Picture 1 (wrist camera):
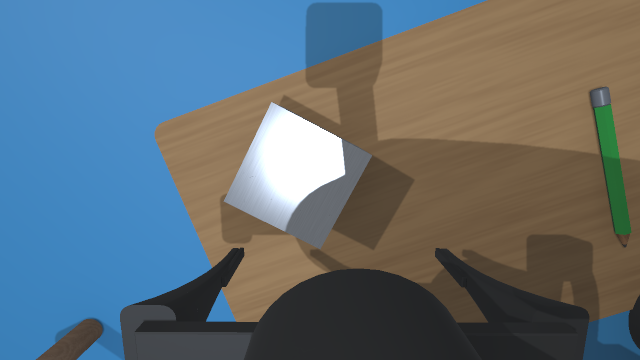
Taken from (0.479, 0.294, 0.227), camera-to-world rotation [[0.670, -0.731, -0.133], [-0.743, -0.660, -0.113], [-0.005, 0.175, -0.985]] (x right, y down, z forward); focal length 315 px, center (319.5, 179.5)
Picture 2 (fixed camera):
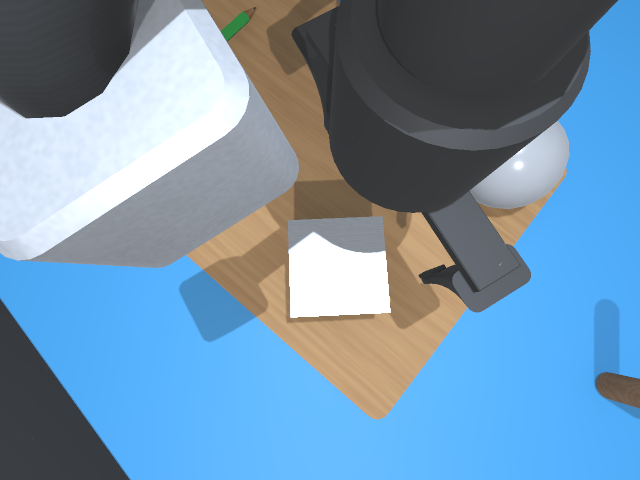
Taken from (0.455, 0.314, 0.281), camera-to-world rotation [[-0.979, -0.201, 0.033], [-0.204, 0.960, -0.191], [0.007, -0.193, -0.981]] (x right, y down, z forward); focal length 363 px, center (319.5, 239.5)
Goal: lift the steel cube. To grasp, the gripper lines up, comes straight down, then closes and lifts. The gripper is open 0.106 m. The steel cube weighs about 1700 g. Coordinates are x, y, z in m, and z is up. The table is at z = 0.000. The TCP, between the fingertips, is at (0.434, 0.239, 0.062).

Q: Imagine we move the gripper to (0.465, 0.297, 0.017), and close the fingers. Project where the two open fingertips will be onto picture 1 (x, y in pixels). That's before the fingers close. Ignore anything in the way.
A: (222, 136) and (383, 136)

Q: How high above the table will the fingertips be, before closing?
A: 0.017 m

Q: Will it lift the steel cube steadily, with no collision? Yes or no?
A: No
